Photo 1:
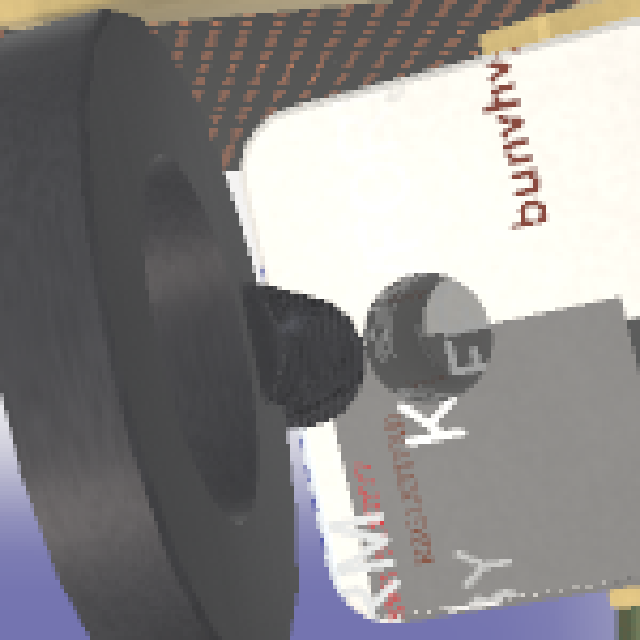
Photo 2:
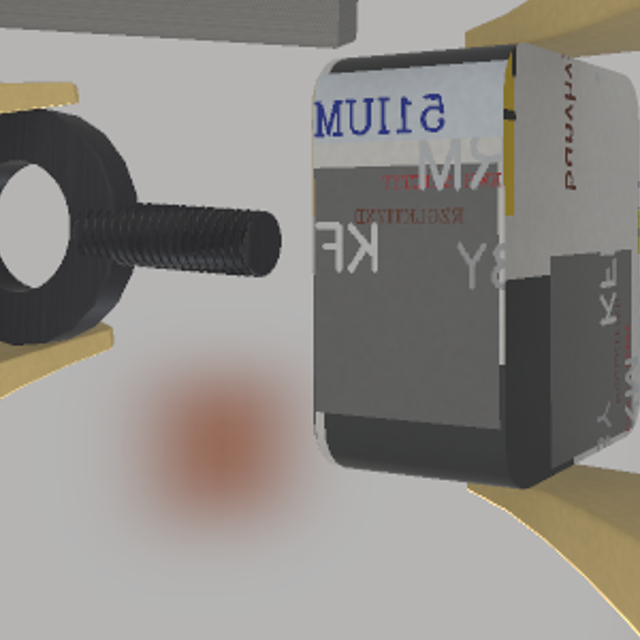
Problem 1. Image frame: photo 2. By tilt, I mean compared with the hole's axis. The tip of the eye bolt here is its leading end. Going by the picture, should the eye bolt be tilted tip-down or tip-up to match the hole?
tip-up
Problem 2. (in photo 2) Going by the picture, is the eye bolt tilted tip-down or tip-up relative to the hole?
tip-down
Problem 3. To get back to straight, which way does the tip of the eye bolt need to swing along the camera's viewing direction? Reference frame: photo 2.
Toward the camera
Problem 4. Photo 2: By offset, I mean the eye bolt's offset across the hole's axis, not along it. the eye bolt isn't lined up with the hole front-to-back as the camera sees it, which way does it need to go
forward, toward the camera
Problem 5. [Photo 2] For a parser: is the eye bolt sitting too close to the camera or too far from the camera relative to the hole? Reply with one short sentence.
It is too far from the camera.
